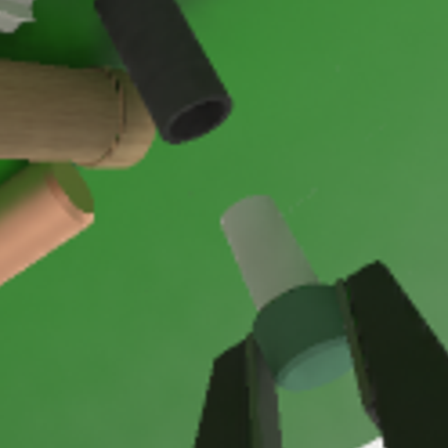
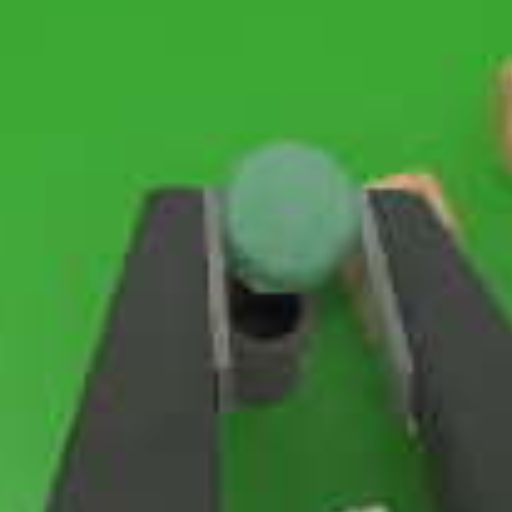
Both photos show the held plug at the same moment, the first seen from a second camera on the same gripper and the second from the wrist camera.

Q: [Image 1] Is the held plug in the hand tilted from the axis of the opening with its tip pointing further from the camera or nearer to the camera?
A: Further
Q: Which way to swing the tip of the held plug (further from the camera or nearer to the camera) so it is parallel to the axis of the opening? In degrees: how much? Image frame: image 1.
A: Nearer, 8 degrees
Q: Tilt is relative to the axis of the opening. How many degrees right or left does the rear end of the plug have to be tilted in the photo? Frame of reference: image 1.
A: 2° right.
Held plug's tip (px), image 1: (247, 212)
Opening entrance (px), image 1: (197, 120)
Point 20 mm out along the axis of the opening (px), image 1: (242, 203)
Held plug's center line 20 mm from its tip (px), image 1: (291, 302)
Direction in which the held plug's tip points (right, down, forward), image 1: [-0.33, -0.72, 0.61]
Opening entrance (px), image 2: (263, 301)
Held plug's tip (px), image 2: (272, 255)
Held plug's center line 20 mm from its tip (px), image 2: (282, 228)
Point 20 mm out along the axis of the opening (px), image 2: (271, 259)
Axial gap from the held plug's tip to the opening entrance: 22.0 mm
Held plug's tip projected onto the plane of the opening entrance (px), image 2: (263, 301)
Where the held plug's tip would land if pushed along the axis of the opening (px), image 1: (197, 120)
